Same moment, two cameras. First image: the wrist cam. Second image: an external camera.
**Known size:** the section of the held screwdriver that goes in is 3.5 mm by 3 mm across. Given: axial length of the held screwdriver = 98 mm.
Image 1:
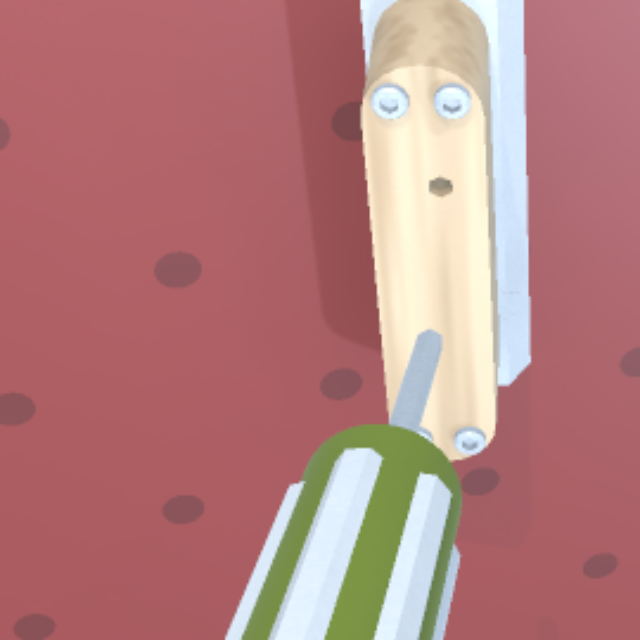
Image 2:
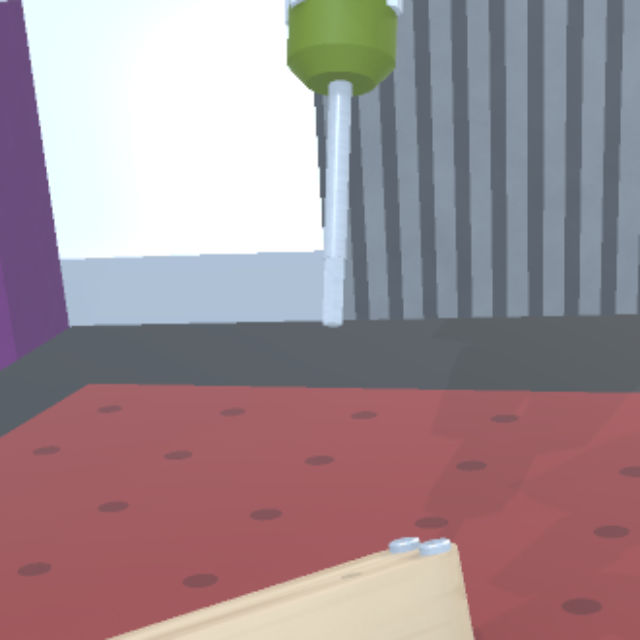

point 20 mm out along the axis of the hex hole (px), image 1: (432,273)
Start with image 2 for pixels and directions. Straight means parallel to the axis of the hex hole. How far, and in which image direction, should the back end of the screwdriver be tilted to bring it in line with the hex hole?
13.2° to the left
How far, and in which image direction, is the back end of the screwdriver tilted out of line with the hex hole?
13.2° to the right
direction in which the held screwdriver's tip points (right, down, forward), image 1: [0.05, -0.35, 0.93]
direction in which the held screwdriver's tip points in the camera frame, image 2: [-0.03, 1.00, 0.05]
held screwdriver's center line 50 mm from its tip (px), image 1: (365,548)
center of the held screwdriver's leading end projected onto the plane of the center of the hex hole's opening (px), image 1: (446,160)
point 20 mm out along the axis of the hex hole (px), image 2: (327,453)
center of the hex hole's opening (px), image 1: (440,187)
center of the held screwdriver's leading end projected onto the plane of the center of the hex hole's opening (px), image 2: (379,568)
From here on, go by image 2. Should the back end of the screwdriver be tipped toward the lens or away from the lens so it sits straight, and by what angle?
Toward the lens, 12.2°
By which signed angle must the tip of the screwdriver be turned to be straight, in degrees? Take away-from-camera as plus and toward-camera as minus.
+12.2°
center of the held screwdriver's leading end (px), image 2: (332,324)
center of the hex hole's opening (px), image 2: (351,575)
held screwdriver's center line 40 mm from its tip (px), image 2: (341,61)
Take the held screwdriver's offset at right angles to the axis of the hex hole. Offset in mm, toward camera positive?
-1.6 mm
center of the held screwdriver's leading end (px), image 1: (430,340)
